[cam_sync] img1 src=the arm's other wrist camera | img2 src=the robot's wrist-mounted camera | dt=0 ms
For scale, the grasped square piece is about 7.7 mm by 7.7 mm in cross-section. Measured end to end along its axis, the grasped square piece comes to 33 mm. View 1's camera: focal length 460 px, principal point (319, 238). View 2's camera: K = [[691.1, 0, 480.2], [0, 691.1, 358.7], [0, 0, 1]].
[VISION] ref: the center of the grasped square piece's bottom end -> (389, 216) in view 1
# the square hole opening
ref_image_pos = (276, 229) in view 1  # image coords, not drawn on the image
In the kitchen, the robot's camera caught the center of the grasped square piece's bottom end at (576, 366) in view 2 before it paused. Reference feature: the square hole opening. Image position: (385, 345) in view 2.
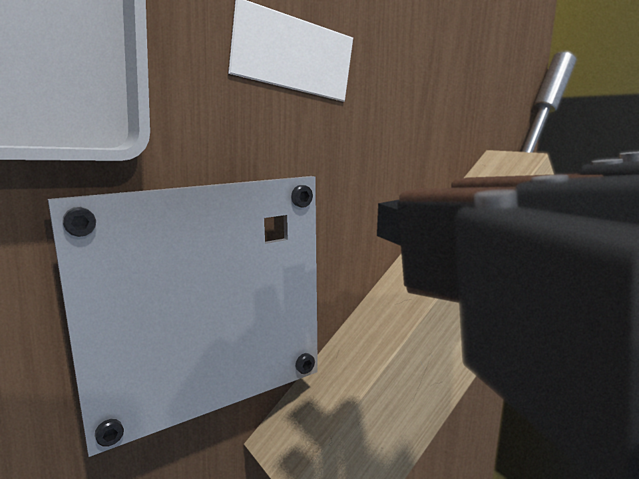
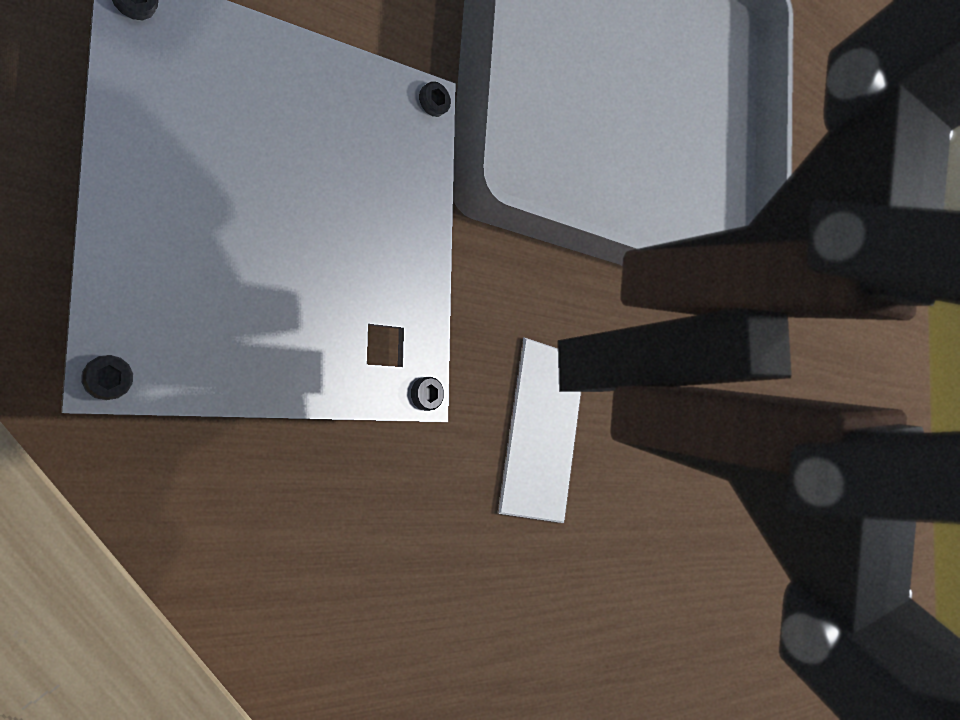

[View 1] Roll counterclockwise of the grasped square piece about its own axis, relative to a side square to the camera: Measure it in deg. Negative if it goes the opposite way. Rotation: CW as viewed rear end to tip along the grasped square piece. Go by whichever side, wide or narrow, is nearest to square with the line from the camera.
+23.1

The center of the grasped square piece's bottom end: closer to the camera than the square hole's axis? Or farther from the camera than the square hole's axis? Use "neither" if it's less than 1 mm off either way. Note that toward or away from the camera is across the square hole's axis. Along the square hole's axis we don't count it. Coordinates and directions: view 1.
farther

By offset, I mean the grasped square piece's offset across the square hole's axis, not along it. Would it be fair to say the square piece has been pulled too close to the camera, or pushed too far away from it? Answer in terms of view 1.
pushed

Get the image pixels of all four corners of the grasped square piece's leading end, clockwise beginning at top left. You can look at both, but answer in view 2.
(555, 340), (595, 342), (597, 392), (557, 391)

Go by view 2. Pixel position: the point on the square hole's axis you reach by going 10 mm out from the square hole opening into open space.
(411, 341)

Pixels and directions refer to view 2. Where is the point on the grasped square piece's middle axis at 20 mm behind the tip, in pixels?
(677, 354)

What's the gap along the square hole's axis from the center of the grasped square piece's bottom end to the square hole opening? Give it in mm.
42.7 mm

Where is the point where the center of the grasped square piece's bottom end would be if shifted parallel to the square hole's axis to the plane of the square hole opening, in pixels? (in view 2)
(429, 379)

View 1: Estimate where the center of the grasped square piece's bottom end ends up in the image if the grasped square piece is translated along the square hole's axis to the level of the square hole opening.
(292, 194)

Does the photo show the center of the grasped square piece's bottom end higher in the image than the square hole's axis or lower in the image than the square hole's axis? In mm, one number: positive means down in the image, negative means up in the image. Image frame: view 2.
+7.7

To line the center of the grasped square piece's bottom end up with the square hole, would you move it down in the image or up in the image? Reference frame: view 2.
up
